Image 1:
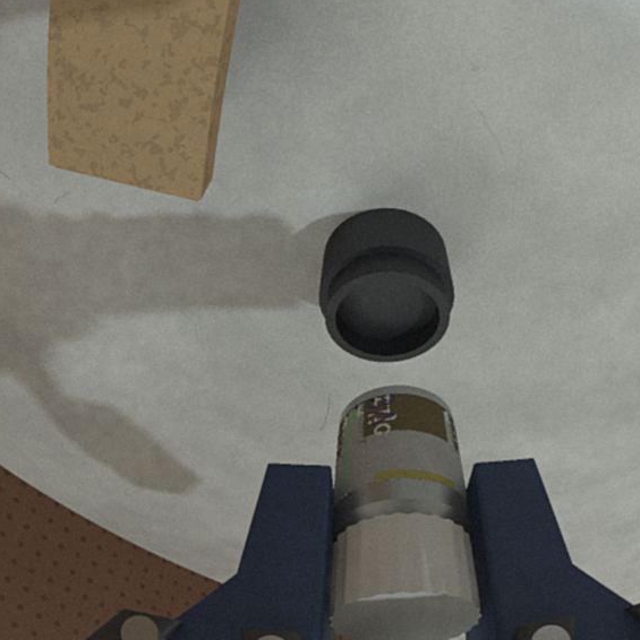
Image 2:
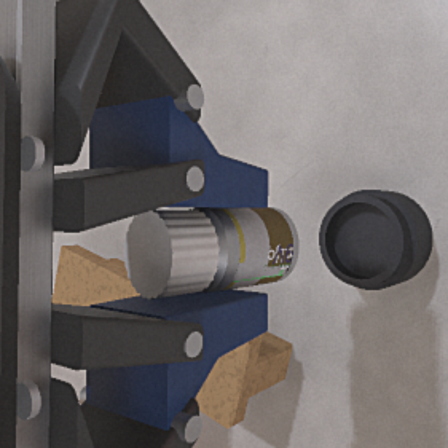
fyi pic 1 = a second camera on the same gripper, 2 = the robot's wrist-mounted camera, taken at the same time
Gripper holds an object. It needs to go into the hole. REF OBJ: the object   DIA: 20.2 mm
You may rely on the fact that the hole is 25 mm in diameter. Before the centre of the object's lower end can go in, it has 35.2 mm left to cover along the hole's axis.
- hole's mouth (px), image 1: (387, 320)
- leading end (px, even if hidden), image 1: (396, 419)
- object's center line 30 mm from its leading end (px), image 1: (402, 562)
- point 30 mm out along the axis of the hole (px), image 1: (391, 423)
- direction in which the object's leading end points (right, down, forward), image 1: [0.01, -0.35, 0.94]
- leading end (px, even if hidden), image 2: (276, 244)
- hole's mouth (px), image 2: (359, 240)
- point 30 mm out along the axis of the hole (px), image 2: (312, 246)
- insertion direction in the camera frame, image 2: [0.54, 0.02, 0.84]
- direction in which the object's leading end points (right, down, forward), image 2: [0.68, 0.02, 0.73]
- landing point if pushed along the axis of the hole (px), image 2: (335, 238)
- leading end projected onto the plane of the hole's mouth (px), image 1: (390, 294)
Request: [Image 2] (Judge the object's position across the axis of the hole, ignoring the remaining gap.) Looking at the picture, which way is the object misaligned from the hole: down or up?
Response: Up
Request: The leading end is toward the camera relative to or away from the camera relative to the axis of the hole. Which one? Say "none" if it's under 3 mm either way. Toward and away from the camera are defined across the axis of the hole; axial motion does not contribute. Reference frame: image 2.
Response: away
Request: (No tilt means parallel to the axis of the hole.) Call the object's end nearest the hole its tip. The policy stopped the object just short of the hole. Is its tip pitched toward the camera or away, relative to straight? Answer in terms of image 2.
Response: Its tip is pitched toward the camera.
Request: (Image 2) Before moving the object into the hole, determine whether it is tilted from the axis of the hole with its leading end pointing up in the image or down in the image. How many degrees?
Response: down, 1.0 deg
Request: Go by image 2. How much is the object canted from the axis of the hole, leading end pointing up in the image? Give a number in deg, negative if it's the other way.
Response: -1.0
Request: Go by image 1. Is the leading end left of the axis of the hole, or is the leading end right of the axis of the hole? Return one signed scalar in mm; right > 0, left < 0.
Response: 0.9
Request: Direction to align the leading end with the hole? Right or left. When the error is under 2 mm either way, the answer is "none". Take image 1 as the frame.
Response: none
